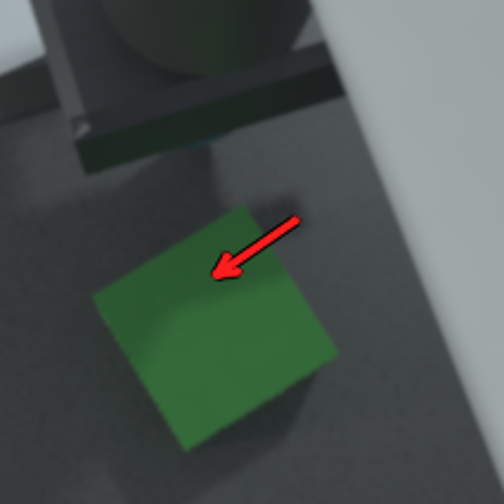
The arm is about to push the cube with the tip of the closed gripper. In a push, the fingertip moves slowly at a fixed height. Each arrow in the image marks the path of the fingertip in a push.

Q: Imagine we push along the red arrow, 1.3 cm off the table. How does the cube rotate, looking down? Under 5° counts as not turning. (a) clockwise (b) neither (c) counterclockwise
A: c

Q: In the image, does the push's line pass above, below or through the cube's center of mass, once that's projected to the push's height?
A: Above it

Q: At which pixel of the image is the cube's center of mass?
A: [213, 334]

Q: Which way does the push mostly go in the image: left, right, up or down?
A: left
